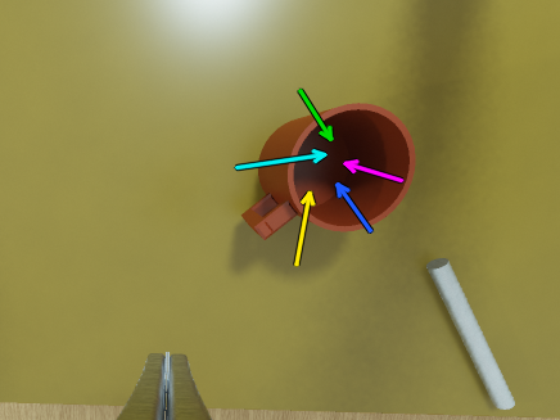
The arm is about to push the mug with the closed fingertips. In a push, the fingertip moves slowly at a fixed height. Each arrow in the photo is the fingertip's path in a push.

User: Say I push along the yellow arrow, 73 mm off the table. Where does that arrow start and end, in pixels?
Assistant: From [296, 264] to [309, 193]

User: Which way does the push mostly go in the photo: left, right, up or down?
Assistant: up

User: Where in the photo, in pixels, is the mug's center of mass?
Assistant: [313, 173]

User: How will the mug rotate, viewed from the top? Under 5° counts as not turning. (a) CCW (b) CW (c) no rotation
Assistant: b
